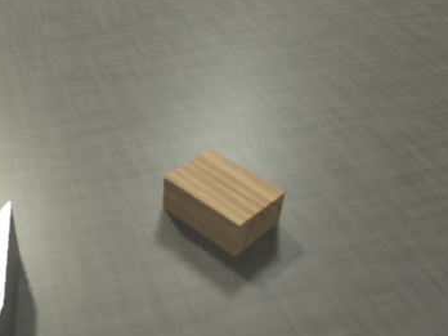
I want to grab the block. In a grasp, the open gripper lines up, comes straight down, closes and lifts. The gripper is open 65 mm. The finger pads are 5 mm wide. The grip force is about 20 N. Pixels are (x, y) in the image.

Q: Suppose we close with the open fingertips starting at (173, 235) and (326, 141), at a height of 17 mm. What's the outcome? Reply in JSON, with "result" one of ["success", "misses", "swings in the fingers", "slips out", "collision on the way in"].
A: {"result": "misses"}
